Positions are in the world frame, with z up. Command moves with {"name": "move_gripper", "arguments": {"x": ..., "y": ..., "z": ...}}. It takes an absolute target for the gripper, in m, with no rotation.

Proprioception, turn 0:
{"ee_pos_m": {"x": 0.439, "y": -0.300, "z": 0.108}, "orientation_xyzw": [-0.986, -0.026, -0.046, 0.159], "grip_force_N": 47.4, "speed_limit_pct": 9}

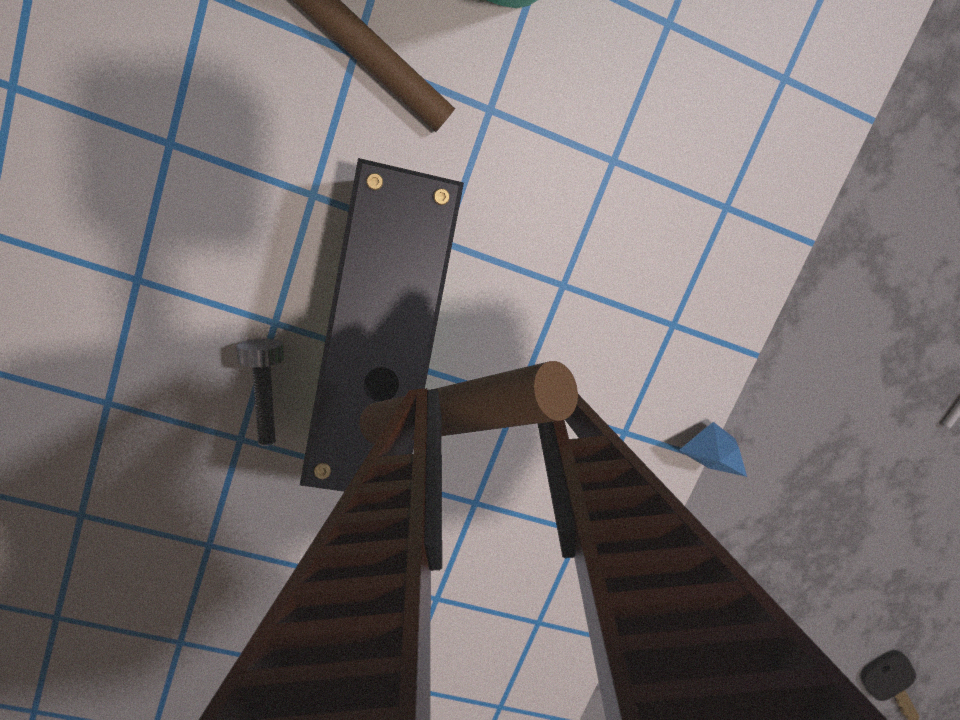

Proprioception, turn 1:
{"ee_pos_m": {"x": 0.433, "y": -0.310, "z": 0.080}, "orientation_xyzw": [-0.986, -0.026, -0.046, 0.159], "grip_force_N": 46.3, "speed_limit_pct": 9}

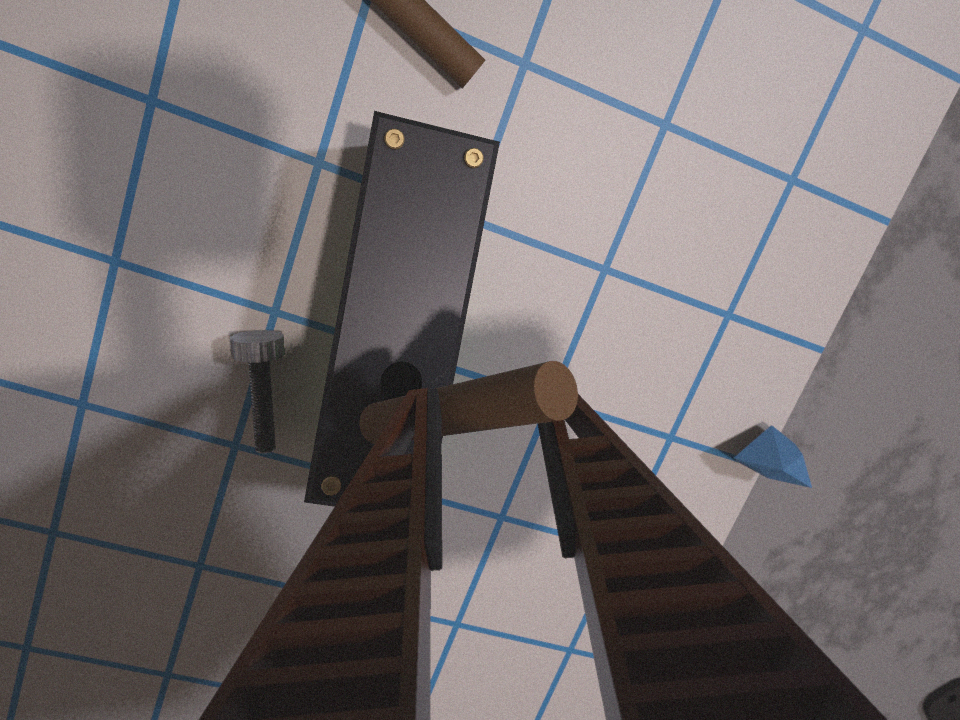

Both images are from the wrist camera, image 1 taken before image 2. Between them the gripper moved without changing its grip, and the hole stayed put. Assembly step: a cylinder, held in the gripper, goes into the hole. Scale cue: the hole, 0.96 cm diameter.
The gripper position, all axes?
{"x": 0.433, "y": -0.310, "z": 0.080}

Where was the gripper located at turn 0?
{"x": 0.439, "y": -0.300, "z": 0.108}
